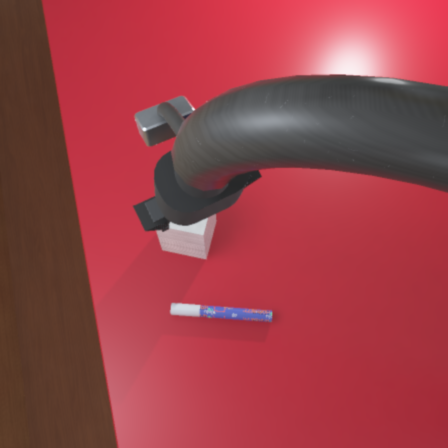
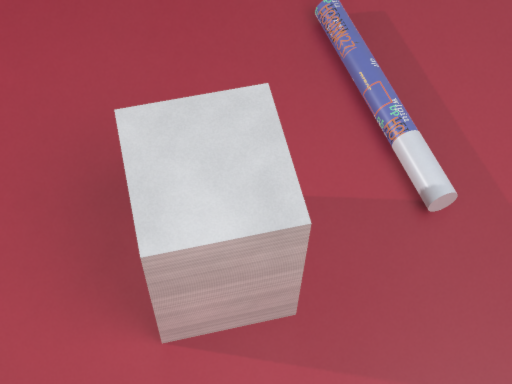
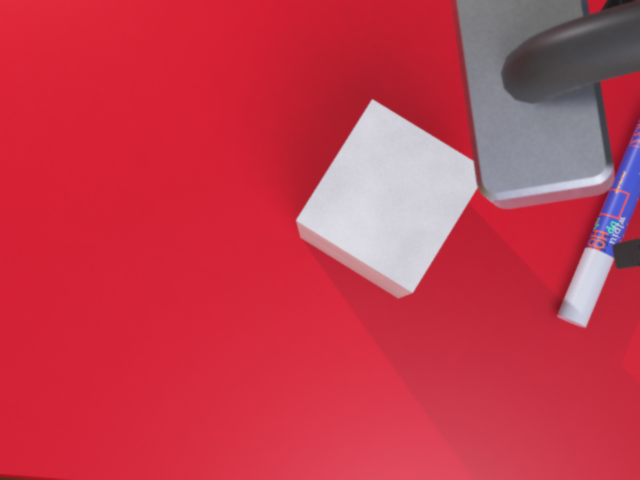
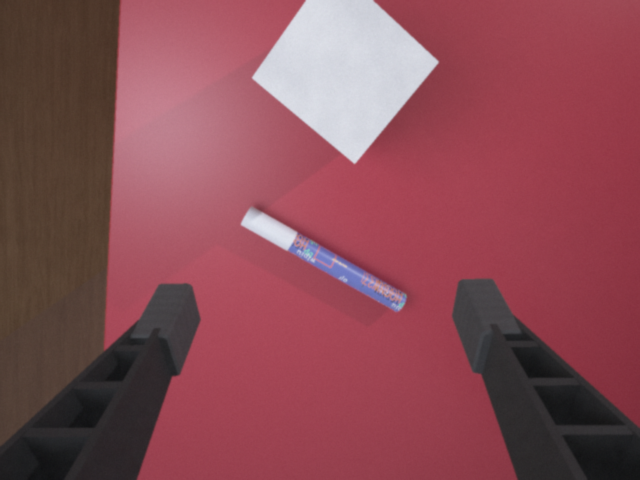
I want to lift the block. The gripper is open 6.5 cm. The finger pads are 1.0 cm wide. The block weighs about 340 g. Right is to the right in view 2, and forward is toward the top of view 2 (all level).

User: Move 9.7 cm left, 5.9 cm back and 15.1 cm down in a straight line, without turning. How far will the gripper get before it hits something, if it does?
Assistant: About 15.2 cm
